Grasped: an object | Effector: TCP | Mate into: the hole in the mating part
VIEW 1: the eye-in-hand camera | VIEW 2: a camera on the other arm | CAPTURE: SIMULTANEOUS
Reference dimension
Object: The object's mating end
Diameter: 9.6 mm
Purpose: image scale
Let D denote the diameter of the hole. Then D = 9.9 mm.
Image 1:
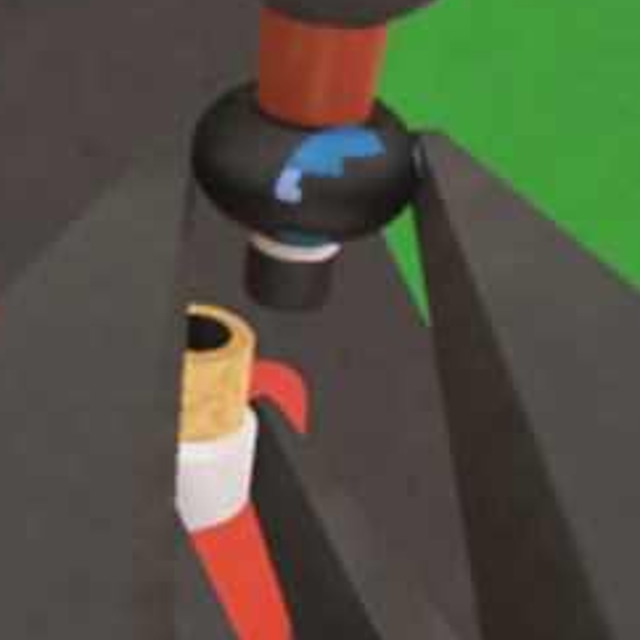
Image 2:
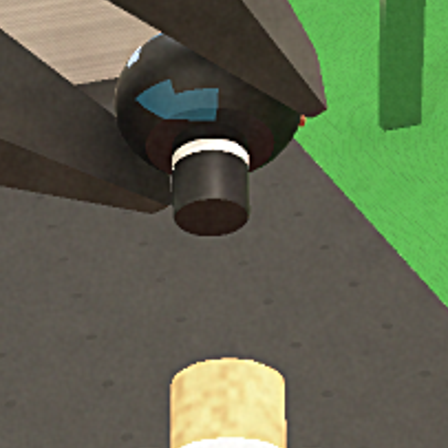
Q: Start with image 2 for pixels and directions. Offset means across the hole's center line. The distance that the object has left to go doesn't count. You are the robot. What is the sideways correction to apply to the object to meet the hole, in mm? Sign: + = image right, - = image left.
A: +1.9 mm
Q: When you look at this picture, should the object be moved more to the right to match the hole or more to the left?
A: right
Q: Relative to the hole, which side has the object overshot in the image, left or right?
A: Left
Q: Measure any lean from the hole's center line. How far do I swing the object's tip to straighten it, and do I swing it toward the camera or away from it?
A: 2.7°, toward the camera
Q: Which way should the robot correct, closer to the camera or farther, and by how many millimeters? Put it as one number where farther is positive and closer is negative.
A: +17.5 mm
